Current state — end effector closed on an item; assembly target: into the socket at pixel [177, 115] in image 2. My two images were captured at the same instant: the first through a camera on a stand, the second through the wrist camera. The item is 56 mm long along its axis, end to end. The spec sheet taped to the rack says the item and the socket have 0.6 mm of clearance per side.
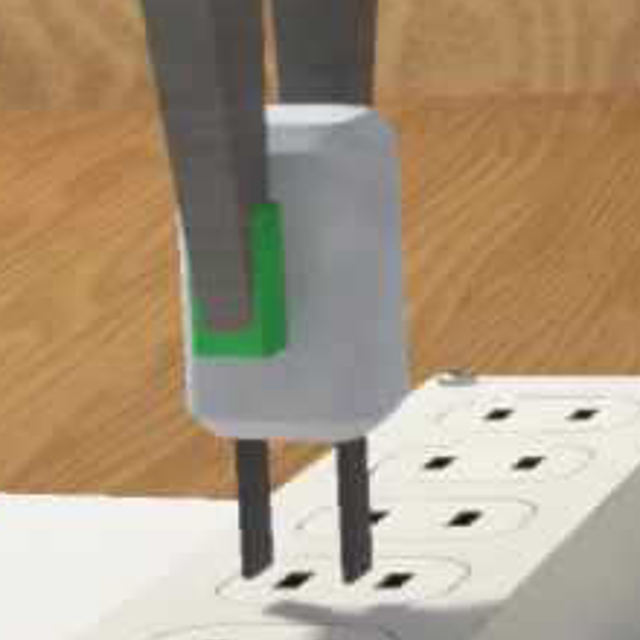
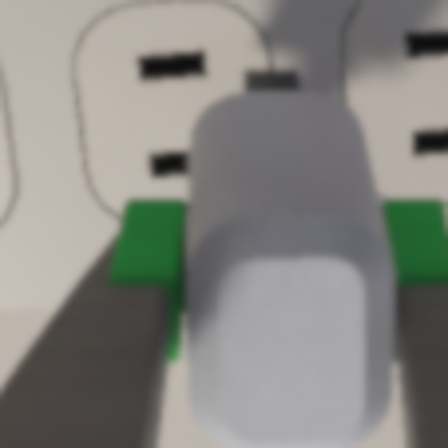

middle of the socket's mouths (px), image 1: (344, 580)
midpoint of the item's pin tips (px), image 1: (307, 575)
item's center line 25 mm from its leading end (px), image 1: (297, 371)
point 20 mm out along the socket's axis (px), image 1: (335, 420)
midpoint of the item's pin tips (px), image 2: (271, 124)
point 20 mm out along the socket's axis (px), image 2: (170, 183)
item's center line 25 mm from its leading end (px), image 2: (279, 210)
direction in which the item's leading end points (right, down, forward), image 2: [-0.05, -0.27, 0.96]
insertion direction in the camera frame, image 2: [-0.02, -0.29, 0.96]
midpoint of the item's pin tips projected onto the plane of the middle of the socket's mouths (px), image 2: (270, 113)
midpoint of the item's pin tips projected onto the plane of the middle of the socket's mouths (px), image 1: (309, 604)
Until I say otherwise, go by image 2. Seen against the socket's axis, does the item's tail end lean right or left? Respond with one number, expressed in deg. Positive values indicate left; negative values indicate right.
-1
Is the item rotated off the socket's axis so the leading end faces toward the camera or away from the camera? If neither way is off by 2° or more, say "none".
none
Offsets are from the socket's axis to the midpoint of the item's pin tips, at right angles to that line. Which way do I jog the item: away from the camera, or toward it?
away
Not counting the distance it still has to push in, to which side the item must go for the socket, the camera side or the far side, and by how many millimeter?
To the far side, 0.7 mm.
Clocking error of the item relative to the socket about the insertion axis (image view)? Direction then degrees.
CW 5 deg
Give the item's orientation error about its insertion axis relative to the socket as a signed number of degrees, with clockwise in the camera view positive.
5°
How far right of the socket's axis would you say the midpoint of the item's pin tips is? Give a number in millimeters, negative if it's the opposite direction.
11.3
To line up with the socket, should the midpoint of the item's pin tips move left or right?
left
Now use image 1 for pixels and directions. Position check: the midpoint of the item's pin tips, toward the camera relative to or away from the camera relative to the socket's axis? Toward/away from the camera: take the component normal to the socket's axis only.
toward
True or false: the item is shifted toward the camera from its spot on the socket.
True
